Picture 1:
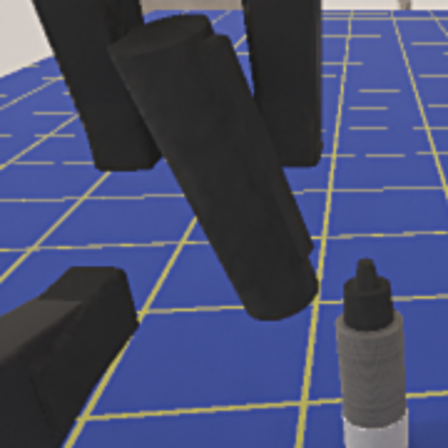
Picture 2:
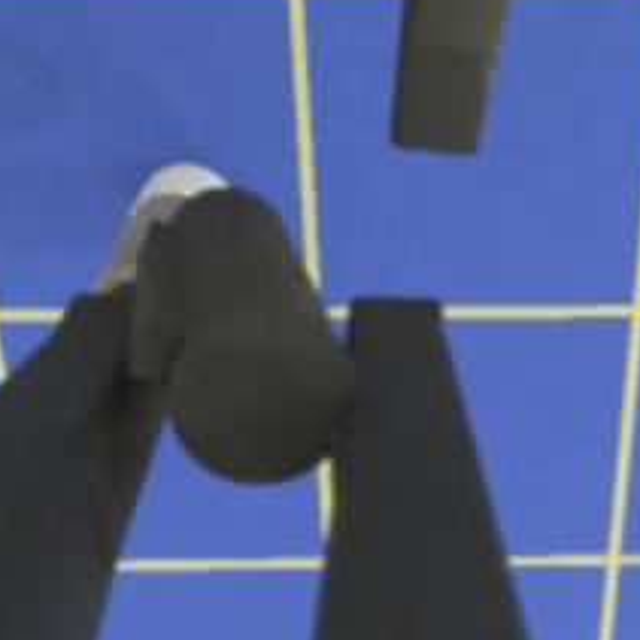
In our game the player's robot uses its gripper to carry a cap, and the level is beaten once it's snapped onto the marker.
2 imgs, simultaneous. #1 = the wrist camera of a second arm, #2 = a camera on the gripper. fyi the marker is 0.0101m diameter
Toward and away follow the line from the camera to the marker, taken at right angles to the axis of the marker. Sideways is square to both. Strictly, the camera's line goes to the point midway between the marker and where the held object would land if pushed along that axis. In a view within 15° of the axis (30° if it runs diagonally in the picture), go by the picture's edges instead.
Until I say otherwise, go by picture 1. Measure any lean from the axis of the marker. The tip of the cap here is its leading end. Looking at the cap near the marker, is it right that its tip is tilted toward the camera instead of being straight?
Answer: No

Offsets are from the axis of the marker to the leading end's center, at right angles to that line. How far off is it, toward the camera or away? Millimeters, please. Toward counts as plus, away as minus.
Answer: +15 mm

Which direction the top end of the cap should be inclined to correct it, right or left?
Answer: It should be inclined to the right.

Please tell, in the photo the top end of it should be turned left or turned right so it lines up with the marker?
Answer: right

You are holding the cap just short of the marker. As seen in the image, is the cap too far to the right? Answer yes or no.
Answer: No

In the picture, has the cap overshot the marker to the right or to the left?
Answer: It has overshot to the left.

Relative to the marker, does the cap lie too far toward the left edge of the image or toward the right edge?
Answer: It lies too far toward the left edge.
